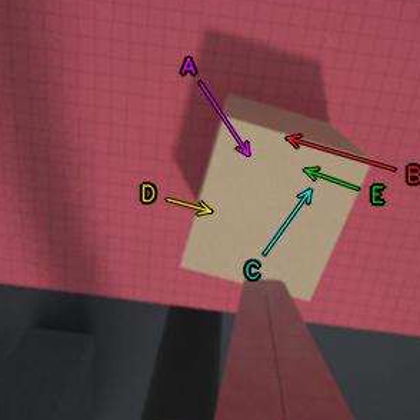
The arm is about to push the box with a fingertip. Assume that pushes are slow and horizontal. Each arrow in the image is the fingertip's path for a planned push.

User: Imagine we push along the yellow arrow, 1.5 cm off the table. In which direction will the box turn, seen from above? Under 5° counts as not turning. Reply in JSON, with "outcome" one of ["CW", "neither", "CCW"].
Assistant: {"outcome": "CCW"}
